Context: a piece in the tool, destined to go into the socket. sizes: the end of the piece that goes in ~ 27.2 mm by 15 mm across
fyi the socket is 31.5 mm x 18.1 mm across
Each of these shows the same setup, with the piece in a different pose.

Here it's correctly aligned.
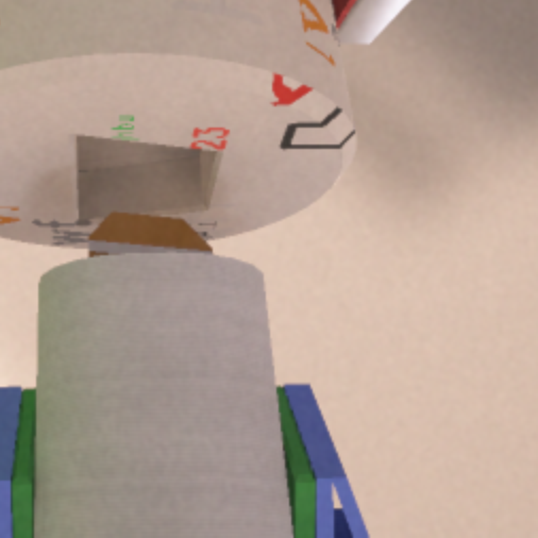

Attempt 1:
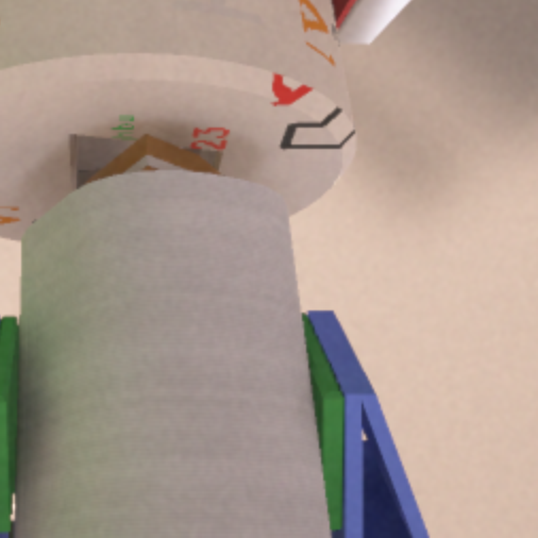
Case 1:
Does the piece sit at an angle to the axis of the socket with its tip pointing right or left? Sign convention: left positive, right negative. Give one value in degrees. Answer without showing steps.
0

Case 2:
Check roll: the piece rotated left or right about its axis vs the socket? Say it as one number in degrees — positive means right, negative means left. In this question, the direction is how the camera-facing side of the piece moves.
26

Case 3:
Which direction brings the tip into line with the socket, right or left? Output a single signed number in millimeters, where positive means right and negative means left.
-0.5

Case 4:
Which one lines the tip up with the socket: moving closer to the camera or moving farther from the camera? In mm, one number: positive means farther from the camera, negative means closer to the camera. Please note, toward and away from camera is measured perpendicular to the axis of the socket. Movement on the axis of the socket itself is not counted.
7.3

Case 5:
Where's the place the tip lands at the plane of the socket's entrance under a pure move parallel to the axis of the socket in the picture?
(146, 162)

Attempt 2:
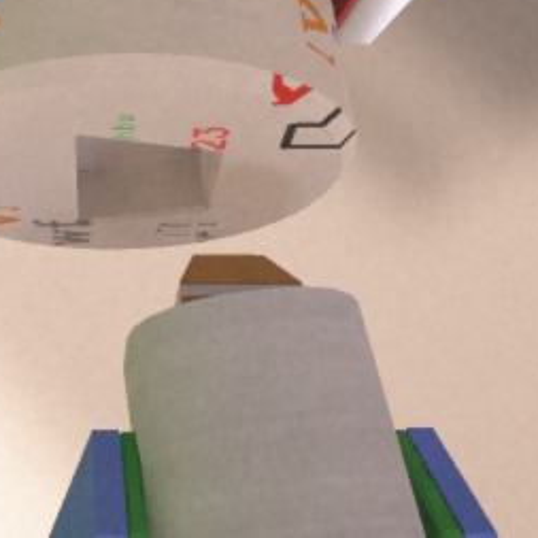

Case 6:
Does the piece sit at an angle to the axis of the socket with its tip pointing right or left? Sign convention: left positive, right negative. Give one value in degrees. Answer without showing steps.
6

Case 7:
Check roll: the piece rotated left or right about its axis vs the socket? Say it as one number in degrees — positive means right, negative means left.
1

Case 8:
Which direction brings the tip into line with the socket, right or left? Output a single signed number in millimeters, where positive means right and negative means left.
-9.5

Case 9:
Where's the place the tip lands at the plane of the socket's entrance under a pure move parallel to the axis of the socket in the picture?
(213, 181)

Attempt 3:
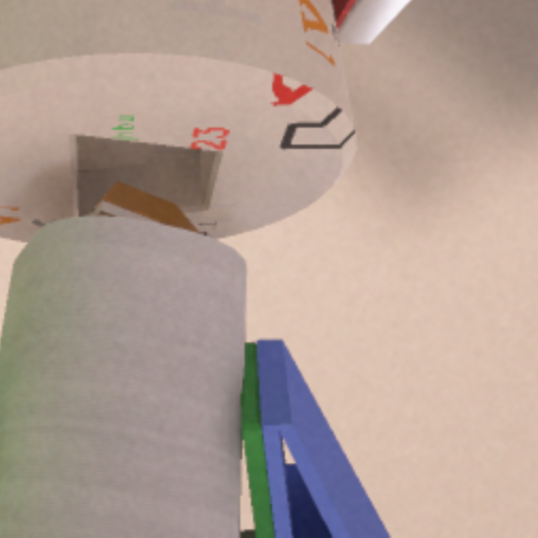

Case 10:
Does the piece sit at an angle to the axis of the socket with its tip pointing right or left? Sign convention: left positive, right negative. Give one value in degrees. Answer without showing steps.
-8

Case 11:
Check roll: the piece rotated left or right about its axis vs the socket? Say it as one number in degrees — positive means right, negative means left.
17

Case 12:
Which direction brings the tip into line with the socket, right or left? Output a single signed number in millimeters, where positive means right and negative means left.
1.9

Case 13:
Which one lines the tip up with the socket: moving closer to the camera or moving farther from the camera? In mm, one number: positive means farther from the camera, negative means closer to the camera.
-3.0

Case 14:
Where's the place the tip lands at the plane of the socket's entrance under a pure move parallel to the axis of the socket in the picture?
(129, 192)
